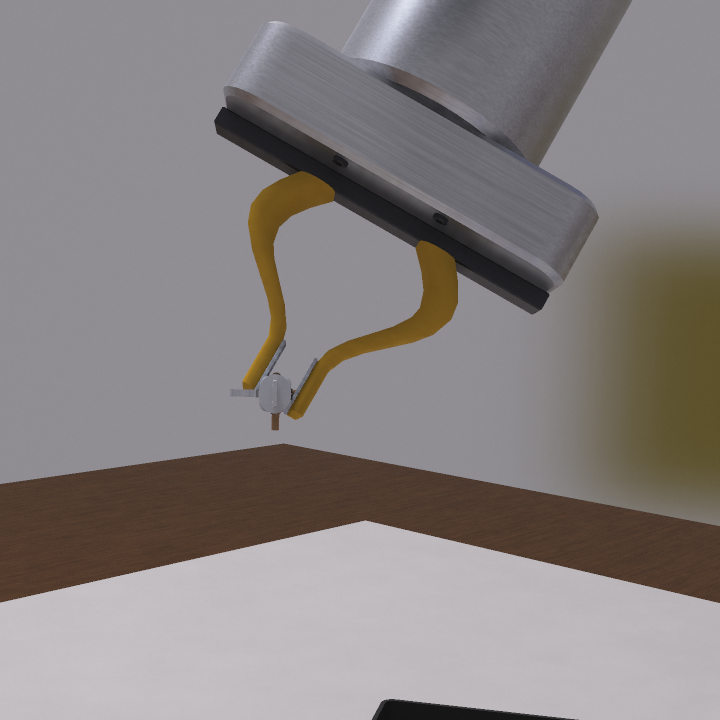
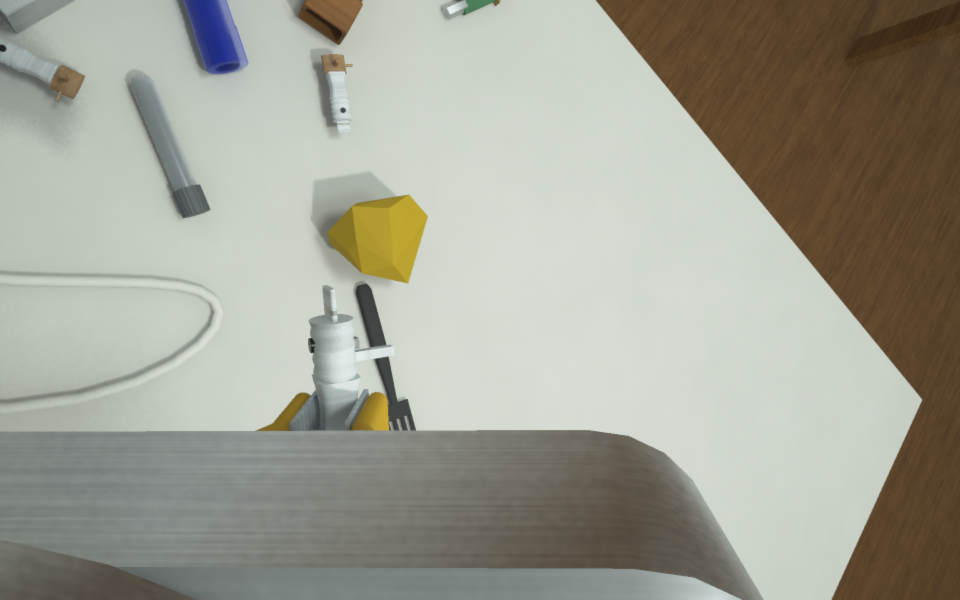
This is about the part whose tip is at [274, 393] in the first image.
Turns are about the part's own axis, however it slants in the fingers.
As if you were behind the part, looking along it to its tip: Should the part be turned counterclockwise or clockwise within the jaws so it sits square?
Counterclockwise
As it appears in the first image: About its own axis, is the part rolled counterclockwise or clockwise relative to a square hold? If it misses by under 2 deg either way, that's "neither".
Counterclockwise
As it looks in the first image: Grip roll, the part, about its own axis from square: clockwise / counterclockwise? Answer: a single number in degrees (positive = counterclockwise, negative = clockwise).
28
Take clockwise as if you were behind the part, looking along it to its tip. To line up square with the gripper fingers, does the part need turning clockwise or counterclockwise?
Counterclockwise
